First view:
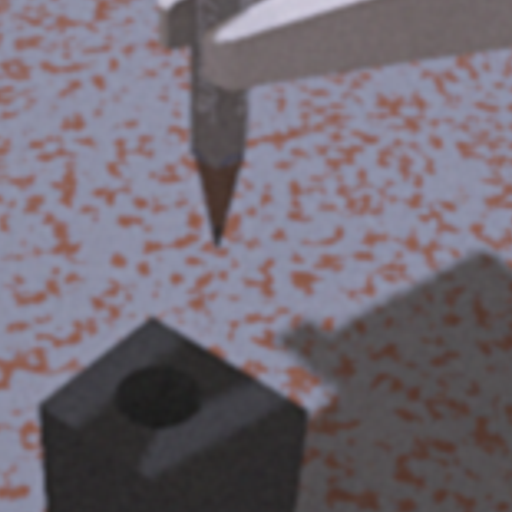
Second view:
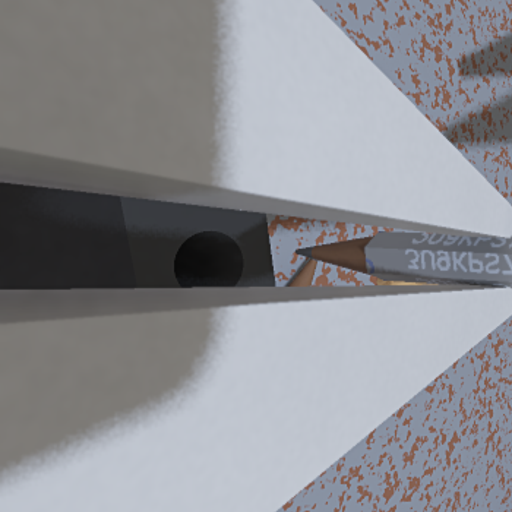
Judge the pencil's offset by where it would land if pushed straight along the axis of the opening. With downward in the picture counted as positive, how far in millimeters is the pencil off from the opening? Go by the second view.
-3.7 mm
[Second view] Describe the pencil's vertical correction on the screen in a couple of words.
Move it down
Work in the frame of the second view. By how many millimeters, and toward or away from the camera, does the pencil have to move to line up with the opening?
7.1 mm away from the camera.
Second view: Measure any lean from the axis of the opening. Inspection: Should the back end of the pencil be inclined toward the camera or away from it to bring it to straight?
The back end should be inclined 2° toward the camera.
